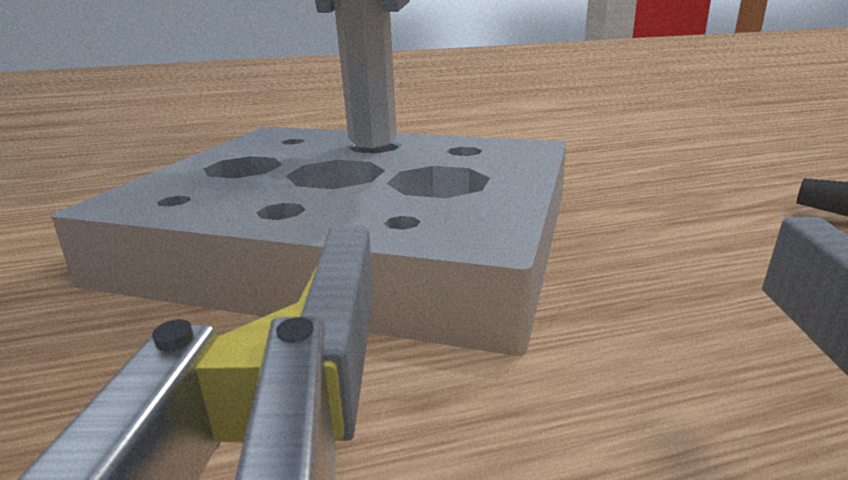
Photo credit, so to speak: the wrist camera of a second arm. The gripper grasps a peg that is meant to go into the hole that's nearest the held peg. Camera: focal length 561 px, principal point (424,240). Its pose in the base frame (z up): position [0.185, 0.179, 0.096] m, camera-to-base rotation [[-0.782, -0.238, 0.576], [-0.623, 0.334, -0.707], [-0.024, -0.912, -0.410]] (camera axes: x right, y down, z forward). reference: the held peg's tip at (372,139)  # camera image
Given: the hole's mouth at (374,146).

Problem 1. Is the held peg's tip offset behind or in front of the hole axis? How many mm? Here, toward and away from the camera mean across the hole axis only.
in front, 0.9 mm
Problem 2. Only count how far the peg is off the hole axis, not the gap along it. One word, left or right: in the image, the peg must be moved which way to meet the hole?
right
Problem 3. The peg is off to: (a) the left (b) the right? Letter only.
a
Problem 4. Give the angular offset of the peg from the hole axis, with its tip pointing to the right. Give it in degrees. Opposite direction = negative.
1
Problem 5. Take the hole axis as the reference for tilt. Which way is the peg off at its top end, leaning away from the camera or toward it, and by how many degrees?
Toward the camera, 10°
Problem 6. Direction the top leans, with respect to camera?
Toward the camera.
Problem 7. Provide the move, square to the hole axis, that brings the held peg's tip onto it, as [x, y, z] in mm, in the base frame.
[0.0, -1.2, 0.0]
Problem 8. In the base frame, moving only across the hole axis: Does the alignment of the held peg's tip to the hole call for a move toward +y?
no
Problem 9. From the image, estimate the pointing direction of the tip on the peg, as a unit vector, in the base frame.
[0.11, -0.13, -0.99]
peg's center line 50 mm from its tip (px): (364,29)
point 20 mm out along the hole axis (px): (372,103)
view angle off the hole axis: 75 deg
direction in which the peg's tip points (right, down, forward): [0.02, 0.83, 0.56]
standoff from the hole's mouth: 3.5 mm
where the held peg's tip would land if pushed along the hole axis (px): (373,146)
